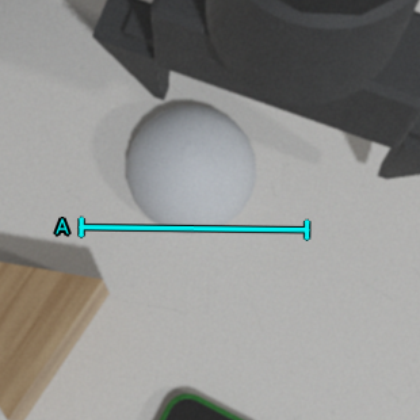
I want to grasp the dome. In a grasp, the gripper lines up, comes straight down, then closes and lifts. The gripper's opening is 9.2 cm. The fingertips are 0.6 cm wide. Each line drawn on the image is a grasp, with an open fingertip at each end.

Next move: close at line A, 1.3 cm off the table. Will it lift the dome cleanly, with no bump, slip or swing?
No
